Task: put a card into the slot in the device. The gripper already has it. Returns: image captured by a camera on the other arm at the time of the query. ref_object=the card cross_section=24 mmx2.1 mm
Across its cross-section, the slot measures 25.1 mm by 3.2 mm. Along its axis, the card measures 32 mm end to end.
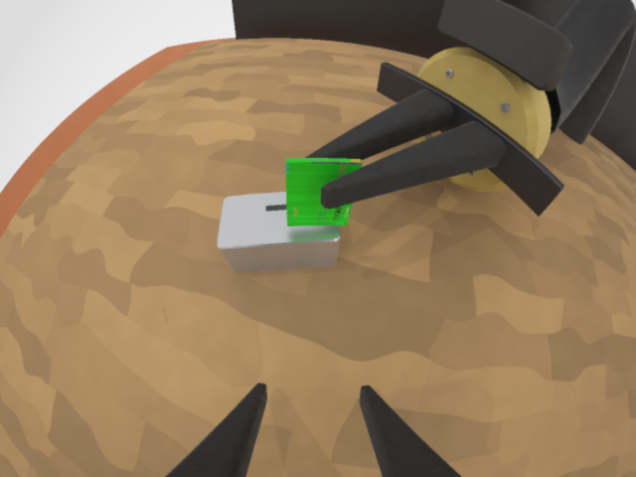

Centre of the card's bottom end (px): [317, 224]
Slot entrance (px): [294, 206]
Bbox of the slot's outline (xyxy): [265, 201, 323, 211]
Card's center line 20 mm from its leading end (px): [321, 187]
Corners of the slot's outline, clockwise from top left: [265, 205], [322, 201], [323, 207], [265, 211]
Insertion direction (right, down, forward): [-0.02, 0.55, 0.84]
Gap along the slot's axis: 2.5 mm
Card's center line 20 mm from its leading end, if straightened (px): [318, 189]
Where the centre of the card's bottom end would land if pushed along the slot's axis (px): [317, 227]

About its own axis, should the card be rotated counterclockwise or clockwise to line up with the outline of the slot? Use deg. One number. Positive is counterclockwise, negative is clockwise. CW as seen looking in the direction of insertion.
1

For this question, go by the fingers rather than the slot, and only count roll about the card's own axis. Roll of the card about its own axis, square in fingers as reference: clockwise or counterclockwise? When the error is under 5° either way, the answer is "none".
Clockwise

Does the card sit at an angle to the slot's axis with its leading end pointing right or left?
Left

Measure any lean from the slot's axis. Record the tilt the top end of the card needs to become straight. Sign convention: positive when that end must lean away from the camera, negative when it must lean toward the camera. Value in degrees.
-2°

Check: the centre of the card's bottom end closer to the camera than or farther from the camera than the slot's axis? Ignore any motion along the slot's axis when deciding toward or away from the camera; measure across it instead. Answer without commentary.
Closer
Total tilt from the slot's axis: 4°
